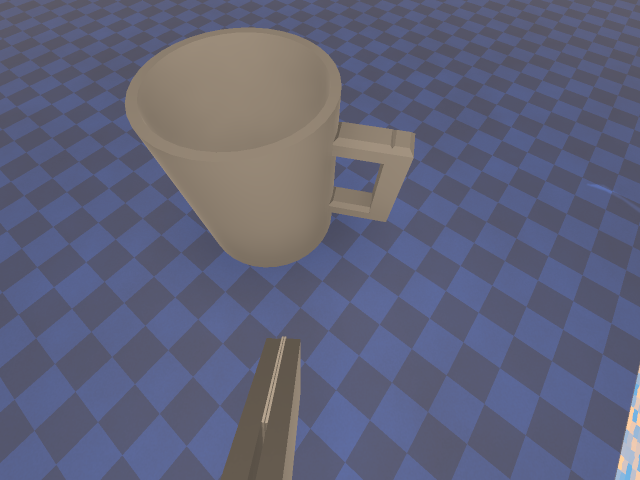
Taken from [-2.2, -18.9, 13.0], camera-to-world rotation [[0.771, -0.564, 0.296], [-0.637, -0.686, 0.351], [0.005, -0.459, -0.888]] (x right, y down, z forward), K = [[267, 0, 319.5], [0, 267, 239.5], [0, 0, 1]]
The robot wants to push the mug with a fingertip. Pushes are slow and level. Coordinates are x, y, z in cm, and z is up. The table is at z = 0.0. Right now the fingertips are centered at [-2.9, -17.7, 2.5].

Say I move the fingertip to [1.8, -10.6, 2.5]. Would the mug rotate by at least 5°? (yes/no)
no
